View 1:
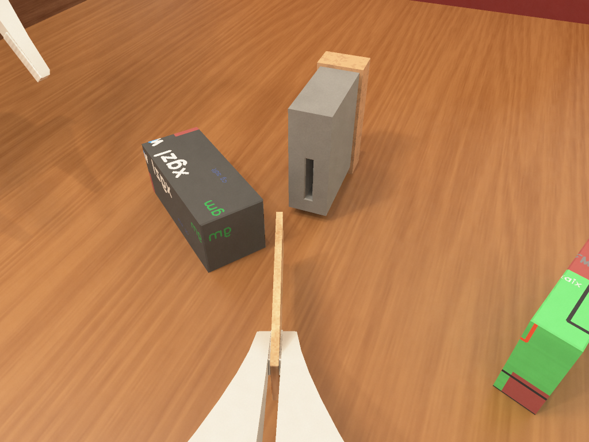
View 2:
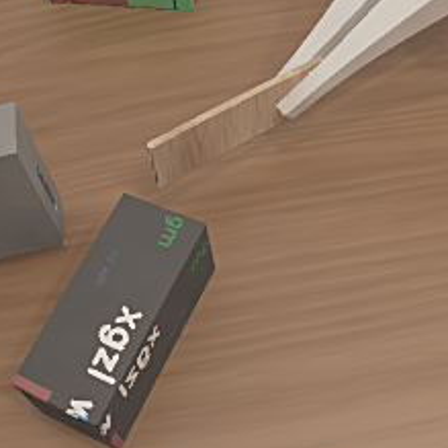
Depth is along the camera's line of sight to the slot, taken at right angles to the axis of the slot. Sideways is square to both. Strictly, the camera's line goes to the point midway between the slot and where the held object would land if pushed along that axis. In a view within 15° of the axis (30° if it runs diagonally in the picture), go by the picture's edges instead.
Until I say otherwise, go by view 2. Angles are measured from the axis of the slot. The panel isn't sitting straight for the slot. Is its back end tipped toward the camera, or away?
Away

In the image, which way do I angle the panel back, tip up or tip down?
Tip up
